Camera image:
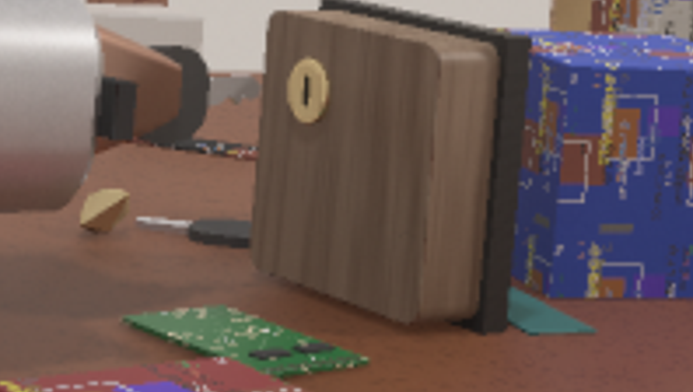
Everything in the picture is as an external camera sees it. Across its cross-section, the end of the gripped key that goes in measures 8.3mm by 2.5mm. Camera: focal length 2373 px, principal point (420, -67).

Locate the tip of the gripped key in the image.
(258, 90)

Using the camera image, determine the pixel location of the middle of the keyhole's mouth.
(306, 91)

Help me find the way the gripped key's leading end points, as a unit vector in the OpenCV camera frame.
[0.77, 0.01, 0.64]

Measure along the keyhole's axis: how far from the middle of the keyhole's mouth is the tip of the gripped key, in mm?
13.6 mm

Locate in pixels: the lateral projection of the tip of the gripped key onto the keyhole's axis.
(267, 92)

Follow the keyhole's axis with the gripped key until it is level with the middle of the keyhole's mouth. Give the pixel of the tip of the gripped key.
(298, 89)

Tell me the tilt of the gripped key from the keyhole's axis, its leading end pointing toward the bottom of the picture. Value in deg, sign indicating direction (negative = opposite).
0

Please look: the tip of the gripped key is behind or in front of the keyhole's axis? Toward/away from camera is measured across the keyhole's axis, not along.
Behind

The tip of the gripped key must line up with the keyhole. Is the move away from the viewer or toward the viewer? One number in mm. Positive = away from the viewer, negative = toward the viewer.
-4.0

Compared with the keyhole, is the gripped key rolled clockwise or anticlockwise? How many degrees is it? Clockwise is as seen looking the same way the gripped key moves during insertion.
Unclear from this view: somewhere between 28 deg clockwise and 18 deg anticlockwise. A closer look or another angle would help.
